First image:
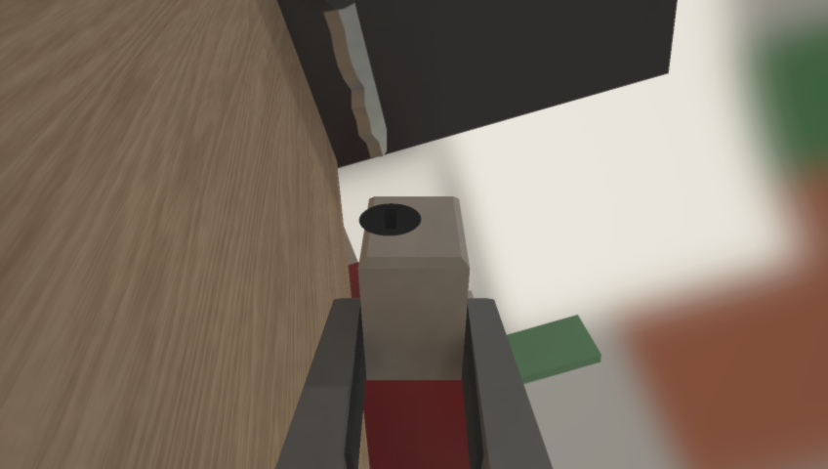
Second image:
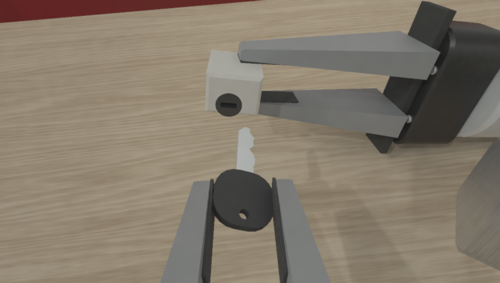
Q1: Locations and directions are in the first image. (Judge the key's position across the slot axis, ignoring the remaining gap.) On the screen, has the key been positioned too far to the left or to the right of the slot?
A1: It has been positioned too far to the left.
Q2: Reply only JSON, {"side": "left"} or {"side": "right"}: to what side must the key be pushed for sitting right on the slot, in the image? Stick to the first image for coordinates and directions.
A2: {"side": "right"}
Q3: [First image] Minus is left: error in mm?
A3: -1.9 mm
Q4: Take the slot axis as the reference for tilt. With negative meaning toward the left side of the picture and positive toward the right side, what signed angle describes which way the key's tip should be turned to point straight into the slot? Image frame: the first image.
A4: -12°
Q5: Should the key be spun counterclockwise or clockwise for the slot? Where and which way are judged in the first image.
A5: Counterclockwise
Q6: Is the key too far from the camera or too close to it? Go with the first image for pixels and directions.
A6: Too close to the camera, by 9.2 mm.
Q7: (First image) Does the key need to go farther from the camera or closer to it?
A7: Farther from the camera, by 9.2 mm.
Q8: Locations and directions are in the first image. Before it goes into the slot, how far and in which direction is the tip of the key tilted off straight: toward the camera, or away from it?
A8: 2° toward the camera
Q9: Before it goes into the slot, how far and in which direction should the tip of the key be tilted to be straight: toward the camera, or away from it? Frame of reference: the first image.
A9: 2° away from the camera
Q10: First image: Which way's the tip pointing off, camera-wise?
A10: Toward the camera.
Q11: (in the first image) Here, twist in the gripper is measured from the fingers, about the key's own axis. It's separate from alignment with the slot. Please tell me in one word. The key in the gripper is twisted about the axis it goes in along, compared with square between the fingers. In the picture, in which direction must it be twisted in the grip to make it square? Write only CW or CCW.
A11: CCW
